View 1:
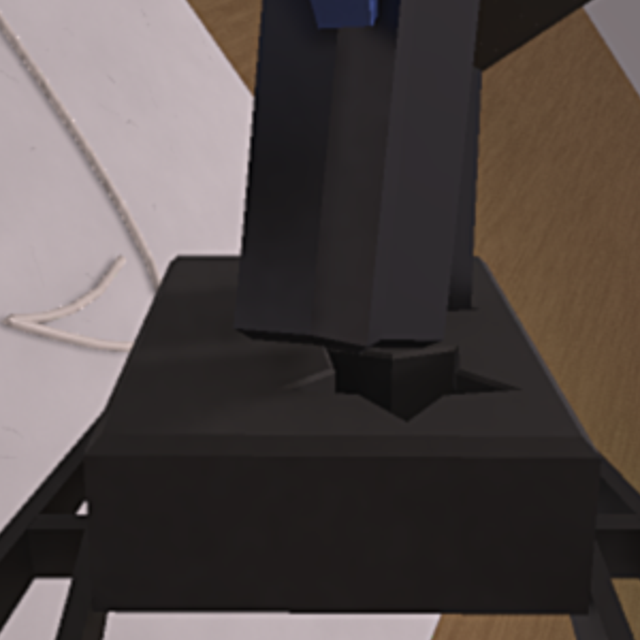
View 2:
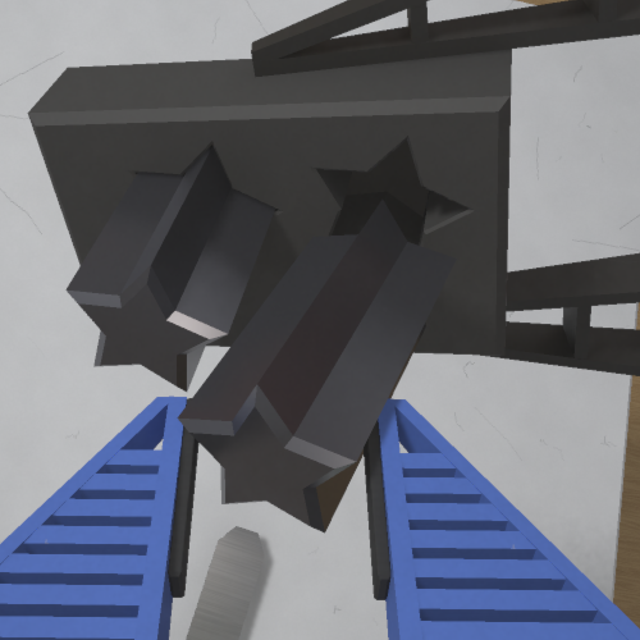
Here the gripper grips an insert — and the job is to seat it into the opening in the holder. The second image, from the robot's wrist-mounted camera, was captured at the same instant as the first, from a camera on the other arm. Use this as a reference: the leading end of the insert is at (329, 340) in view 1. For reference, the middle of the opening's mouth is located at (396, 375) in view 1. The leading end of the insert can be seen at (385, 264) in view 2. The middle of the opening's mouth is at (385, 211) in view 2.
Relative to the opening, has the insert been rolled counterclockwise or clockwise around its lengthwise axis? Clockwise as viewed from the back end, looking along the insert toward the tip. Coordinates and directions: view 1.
counterclockwise
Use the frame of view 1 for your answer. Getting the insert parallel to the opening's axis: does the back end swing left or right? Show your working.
Tip at (329, 340)
30 mm back along its center line: (355, 64)
If it were straight, that would be at (332, 63)
The difference has a component of 21.9 px right
At about 9.51 px/mm, that's 21.9 / 9.51 = 2.3 mm
Its back end leans asin(2.3 / 30) = 4° that way, so its tip points left
Answer: left
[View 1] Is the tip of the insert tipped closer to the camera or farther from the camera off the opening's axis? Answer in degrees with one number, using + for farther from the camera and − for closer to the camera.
-11
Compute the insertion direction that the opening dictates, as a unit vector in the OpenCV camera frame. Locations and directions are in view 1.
[0.00, 0.96, 0.29]
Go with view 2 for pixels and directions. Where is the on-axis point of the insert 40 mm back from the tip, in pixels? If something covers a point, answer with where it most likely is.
(289, 422)
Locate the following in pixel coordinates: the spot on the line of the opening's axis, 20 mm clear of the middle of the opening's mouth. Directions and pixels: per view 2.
(368, 288)
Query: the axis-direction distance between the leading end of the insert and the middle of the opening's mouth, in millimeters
4.1 mm
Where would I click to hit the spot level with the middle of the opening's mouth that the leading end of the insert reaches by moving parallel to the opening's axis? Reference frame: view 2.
(388, 249)
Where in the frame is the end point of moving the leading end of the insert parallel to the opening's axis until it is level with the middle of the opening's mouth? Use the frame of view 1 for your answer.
(329, 375)
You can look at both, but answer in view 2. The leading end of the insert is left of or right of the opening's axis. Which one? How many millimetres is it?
right, 1.7 mm
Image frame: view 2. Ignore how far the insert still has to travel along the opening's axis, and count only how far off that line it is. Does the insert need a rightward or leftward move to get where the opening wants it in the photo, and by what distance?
Leftward, 1.7 mm
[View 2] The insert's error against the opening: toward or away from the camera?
Away
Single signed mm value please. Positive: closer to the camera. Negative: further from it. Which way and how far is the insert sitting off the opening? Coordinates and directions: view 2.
-7.3
